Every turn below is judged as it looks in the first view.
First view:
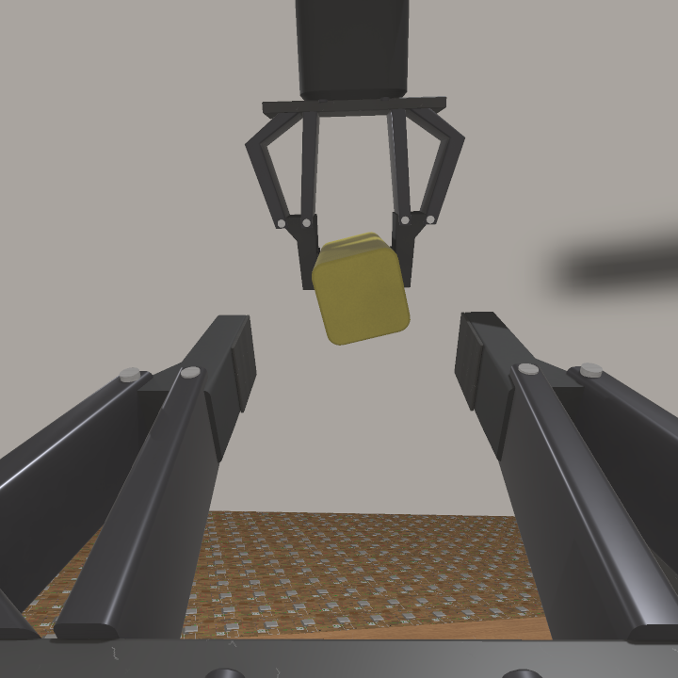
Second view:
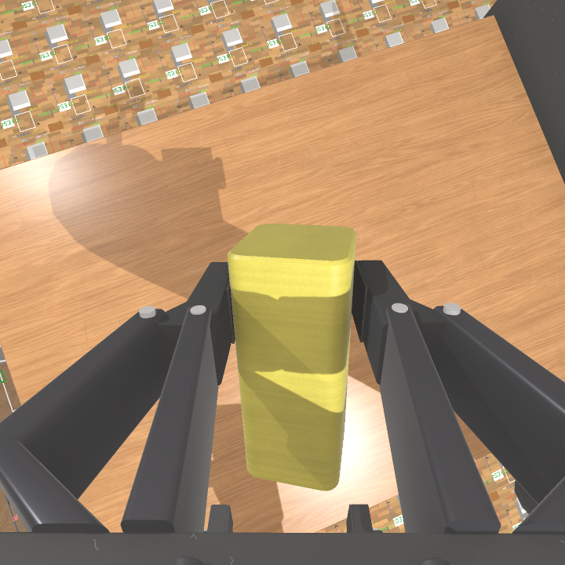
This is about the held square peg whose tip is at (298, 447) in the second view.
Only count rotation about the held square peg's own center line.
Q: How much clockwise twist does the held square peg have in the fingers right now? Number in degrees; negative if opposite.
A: -13
